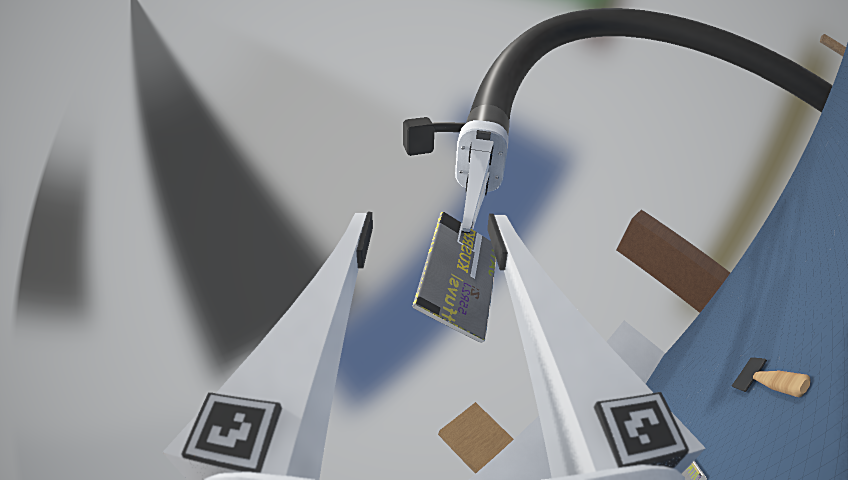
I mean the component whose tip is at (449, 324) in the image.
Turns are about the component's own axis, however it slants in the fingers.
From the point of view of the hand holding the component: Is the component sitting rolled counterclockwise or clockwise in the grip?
counterclockwise

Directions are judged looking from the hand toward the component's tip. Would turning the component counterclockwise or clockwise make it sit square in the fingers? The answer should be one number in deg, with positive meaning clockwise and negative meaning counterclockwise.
30.3

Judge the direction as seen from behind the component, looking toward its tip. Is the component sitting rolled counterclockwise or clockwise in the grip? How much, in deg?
counterclockwise, 30.3°

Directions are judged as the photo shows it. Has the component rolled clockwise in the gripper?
yes
